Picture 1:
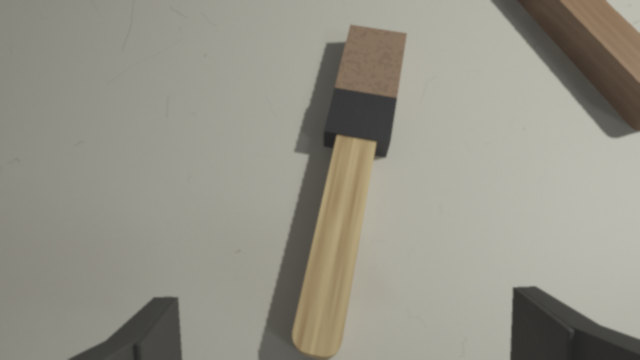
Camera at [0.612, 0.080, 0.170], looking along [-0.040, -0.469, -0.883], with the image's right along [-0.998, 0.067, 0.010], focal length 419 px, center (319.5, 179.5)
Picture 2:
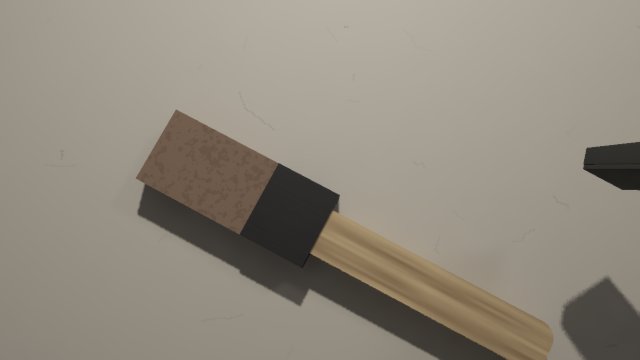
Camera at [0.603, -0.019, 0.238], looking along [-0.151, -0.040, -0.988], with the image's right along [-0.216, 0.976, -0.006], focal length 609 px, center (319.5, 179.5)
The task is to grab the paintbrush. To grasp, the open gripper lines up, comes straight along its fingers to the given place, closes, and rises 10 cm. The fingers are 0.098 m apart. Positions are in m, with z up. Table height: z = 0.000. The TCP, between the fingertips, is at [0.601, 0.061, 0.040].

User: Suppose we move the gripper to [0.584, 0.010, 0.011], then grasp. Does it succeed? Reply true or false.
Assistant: true

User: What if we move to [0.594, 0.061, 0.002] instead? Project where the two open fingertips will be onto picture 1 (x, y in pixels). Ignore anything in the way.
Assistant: [229, 347] and [488, 339]

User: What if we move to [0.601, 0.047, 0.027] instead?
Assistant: [195, 293] and [483, 285]

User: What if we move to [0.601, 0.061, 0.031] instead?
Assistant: [188, 338] and [499, 328]

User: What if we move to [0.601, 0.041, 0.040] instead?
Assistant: [186, 267] and [493, 259]

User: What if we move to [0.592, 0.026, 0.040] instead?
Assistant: [218, 220] and [508, 213]
